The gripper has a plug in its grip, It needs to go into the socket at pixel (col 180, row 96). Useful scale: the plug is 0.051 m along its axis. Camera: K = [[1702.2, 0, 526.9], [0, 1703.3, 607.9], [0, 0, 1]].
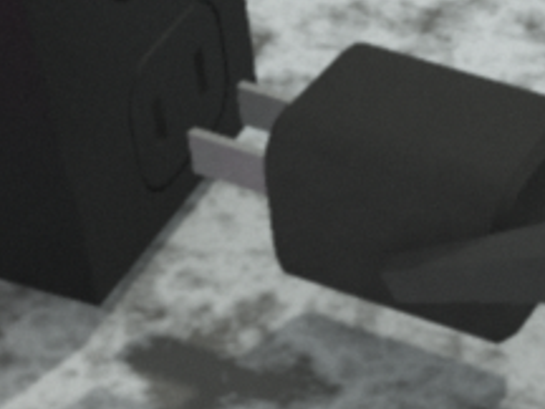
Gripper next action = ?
Tilt the plug's back end 3 degrees toward the top of the picture and 3 degrees further from the camera, pivoting on its tip. Move the plug 2.8 mm toward the top of the picture and 10.7 mm further from the camera. Then slide it straight in.
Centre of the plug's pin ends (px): (216, 125)
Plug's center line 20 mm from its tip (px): (341, 164)
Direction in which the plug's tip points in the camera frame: [-0.90, -0.34, 0.26]
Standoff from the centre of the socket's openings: 11.9 mm
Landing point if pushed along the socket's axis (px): (141, 106)
